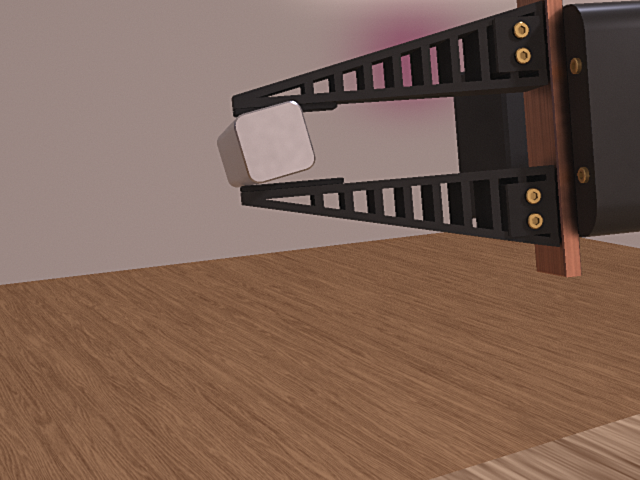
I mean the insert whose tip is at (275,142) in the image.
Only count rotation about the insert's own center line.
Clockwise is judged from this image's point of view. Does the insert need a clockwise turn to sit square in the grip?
Yes
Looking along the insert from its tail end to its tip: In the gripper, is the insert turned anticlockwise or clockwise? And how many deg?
Clockwise, 11°
